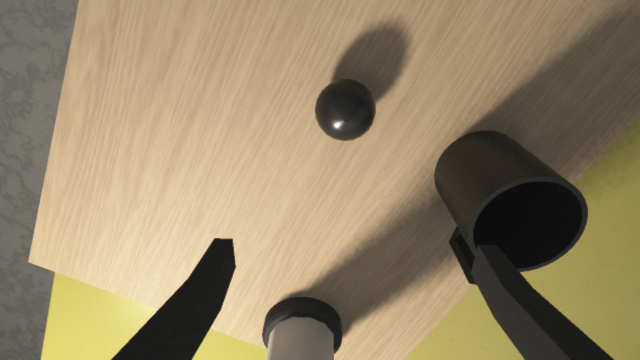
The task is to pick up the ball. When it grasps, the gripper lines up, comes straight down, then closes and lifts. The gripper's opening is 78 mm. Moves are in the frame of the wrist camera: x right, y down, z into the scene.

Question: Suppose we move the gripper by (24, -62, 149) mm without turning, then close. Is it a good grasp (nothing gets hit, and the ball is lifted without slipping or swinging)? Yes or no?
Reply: No
